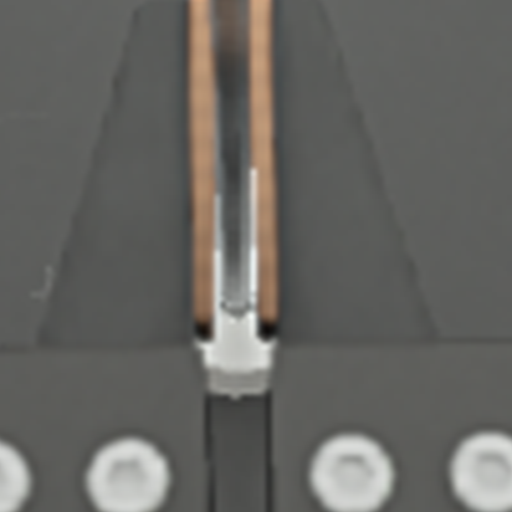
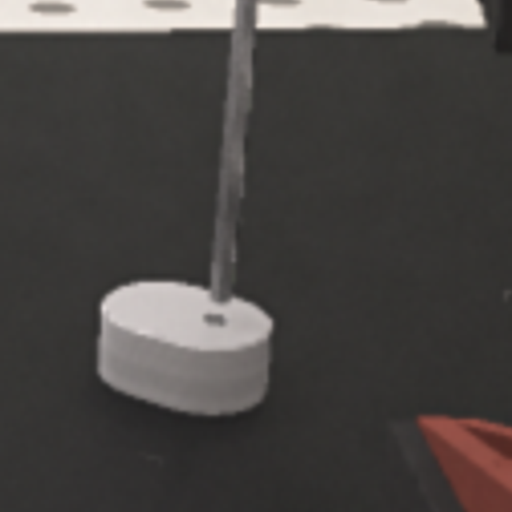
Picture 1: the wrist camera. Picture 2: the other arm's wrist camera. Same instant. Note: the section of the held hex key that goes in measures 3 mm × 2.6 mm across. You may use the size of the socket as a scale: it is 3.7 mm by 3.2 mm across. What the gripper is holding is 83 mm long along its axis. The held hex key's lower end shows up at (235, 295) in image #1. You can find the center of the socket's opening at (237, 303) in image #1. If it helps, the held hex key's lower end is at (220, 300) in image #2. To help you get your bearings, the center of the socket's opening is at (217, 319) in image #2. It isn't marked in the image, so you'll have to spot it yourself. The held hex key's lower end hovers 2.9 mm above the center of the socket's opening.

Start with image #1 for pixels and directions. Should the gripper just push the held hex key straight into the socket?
Not yet. Turn the held hex key 15° clockwise, as seen from its rear end. Then push it straight in.
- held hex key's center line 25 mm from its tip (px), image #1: (233, 207)
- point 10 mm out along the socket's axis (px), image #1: (237, 271)
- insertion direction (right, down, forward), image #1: [0.02, 0.42, 0.91]
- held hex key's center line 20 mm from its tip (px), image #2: (233, 157)
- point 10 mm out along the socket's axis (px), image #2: (223, 250)
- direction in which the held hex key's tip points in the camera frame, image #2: [-0.02, 0.93, 0.37]
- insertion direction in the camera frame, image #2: [-0.02, 0.93, 0.37]
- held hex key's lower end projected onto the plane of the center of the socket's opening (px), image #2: (218, 320)
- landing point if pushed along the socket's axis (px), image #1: (235, 304)
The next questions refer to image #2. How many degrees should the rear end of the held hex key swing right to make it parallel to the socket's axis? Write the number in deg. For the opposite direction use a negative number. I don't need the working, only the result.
0
